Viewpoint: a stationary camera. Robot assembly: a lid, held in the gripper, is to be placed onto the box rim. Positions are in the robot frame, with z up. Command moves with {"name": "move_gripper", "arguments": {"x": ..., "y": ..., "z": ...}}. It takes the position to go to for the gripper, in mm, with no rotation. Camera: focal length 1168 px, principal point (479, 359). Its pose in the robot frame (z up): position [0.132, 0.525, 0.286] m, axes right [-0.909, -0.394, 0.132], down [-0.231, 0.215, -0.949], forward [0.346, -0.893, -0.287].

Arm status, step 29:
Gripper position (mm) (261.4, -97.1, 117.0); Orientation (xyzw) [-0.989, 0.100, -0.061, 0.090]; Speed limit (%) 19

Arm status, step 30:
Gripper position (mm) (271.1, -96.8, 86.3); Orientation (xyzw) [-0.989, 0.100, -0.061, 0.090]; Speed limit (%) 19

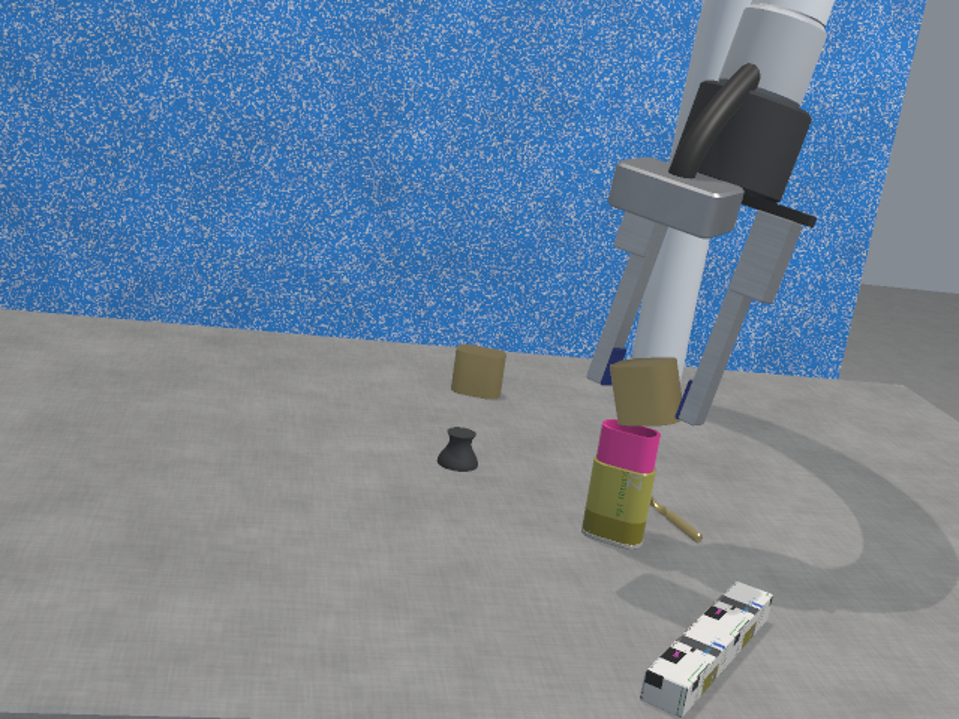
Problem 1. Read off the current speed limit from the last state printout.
19%

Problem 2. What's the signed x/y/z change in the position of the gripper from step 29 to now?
(9.7, 0.3, -30.7)

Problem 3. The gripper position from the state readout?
(271.1, -96.8, 86.3)

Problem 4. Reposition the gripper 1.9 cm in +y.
{"name": "move_gripper", "arguments": {"x": 271.1, "y": -77.8, "z": 86.3}}
